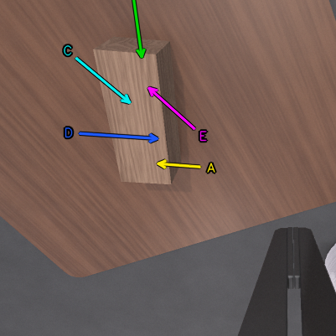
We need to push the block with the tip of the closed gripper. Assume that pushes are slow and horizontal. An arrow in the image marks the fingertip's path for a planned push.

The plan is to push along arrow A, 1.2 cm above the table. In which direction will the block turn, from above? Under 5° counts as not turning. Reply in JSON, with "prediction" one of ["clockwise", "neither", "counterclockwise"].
{"prediction": "clockwise"}
